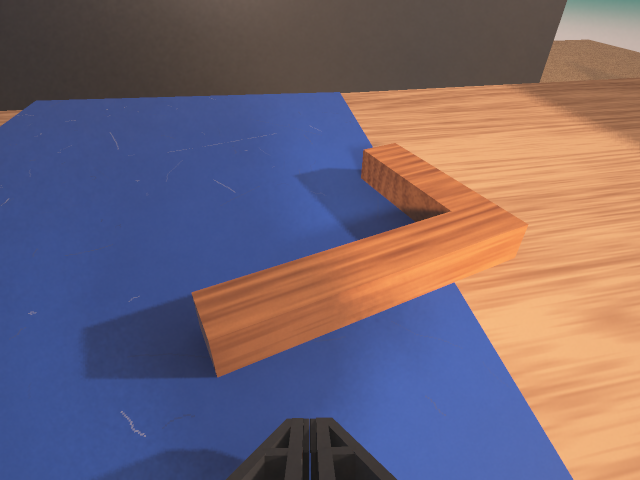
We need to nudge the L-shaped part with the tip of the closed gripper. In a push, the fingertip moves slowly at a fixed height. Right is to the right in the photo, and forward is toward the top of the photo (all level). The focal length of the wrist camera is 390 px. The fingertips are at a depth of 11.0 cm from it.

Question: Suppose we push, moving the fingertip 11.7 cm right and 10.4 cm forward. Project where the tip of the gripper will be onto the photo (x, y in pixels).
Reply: [548, 227]

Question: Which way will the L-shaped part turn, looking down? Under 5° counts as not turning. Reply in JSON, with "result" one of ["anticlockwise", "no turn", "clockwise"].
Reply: {"result": "no turn"}
